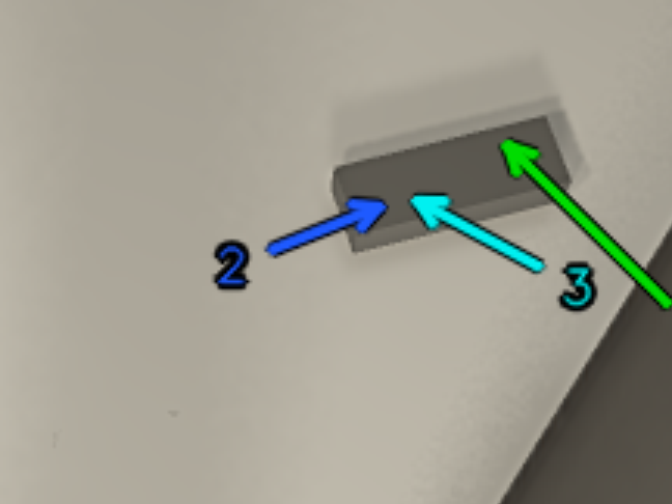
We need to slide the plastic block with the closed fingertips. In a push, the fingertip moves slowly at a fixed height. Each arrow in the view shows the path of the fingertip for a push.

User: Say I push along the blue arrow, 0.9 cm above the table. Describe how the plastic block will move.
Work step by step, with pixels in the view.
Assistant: The push goes from (272, 249) to (379, 206).
In the view, it goes mostly right.
The center of mass is at (449, 184). Projected to the push's height, it's at (450, 180).
The push's line passes through the center of mass.
Pushing right, through the center of mass, slides it with almost no turn.
Answer: It slides along with almost no turn.
